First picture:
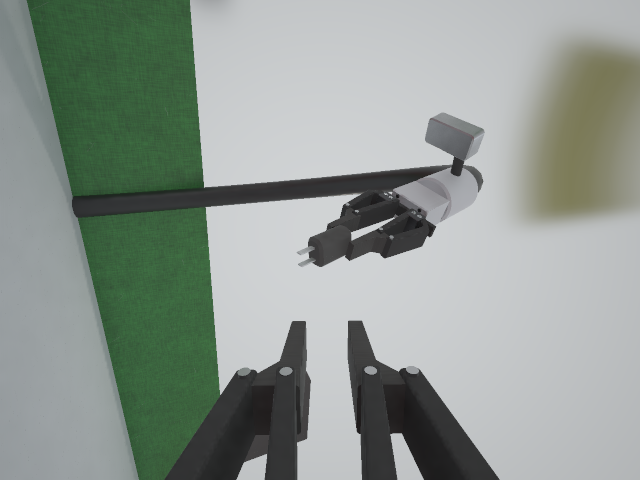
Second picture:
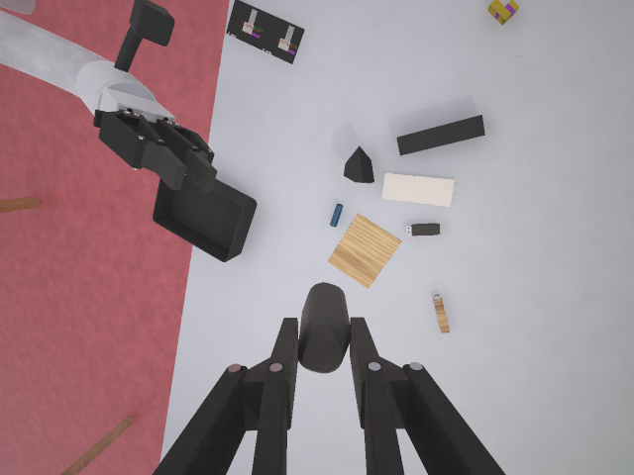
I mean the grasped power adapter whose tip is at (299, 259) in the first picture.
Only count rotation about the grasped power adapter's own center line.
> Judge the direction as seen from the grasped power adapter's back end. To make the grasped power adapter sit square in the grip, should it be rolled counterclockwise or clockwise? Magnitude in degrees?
Counterclockwise, 19 degrees
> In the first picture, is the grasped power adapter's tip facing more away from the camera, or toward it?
Toward
